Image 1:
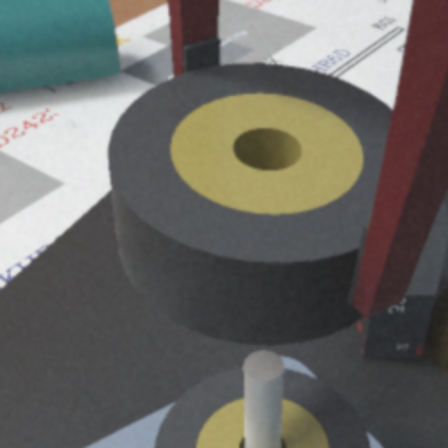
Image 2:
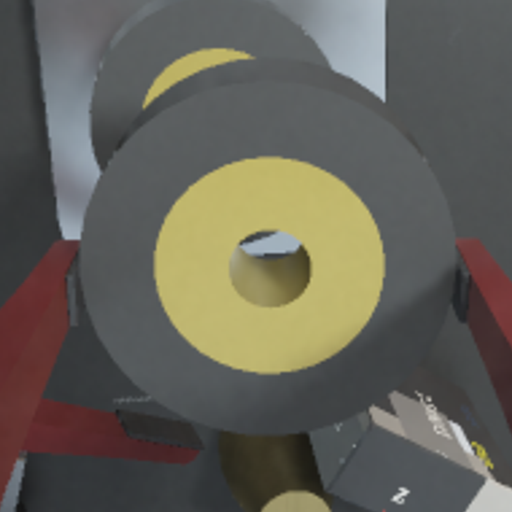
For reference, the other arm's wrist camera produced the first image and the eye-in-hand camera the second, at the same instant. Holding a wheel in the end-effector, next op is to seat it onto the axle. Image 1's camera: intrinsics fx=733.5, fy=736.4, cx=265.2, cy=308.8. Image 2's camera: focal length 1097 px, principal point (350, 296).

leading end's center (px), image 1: (260, 237)
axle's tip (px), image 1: (263, 365)
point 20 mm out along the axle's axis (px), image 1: (265, 281)
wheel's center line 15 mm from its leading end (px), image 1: (266, 159)
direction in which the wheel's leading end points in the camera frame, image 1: [-0.06, 0.65, 0.76]
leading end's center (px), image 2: (270, 225)
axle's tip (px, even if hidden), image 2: (229, 164)
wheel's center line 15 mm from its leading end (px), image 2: (270, 263)
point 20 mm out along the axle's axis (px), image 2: (239, 202)
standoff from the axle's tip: 26.0 mm
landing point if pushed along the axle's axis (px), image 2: (252, 172)
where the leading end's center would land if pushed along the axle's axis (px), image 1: (259, 350)
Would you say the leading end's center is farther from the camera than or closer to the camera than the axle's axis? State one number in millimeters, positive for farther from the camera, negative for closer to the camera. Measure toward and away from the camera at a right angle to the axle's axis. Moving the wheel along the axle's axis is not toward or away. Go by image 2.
2.2
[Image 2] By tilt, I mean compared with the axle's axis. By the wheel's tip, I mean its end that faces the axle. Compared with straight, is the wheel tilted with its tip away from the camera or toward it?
It's tilted with its tip away from the camera.
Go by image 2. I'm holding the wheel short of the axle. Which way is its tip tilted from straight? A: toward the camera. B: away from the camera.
B
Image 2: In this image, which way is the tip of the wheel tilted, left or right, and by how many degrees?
Right, 5.4 degrees
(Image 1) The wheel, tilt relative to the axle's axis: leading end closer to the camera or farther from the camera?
farther
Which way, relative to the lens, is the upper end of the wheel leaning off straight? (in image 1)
Toward the lens
